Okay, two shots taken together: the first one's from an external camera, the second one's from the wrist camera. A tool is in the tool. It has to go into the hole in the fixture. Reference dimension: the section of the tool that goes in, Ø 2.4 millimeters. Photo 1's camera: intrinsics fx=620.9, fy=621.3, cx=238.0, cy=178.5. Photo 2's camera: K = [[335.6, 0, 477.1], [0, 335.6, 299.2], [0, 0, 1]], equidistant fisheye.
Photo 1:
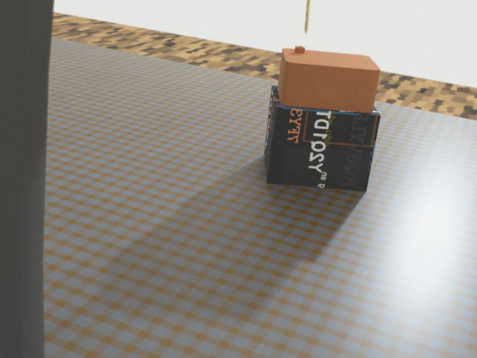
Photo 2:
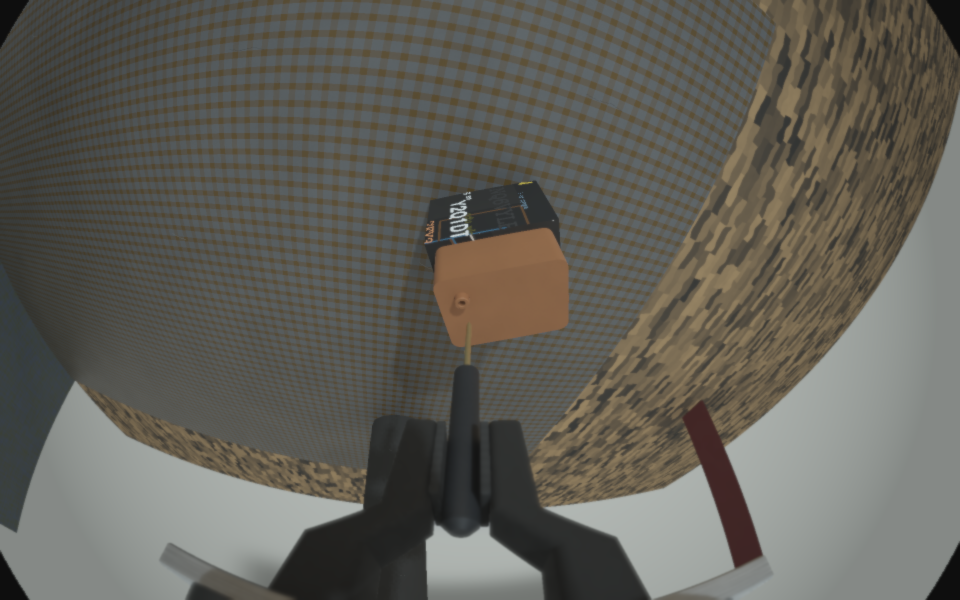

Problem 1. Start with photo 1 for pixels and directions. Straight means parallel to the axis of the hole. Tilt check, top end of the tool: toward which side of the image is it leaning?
Left
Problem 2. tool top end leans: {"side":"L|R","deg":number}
{"side":"L","deg":3}
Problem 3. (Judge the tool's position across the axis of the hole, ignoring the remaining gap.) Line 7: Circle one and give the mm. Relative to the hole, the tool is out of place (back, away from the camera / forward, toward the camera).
Forward, toward the camera, 2.4 mm
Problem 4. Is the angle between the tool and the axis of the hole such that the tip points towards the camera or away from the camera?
Towards
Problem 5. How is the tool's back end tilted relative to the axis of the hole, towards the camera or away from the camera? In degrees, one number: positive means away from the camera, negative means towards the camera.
16
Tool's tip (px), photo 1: (305, 33)
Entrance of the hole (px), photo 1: (300, 46)
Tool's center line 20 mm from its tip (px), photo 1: (308, 4)
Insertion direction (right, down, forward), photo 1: [-0.09, 0.91, 0.40]
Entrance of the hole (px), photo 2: (462, 303)
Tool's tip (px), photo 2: (469, 321)
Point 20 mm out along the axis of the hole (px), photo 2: (463, 335)
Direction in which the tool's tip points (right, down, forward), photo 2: [0.00, -0.42, 0.91]
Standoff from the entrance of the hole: 9.8 mm
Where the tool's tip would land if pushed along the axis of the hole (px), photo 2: (468, 307)
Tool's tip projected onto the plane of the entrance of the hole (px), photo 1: (303, 48)
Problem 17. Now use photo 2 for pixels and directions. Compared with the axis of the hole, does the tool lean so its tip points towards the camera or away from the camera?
Away
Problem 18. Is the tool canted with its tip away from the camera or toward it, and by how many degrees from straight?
Tip away from the camera, 16°
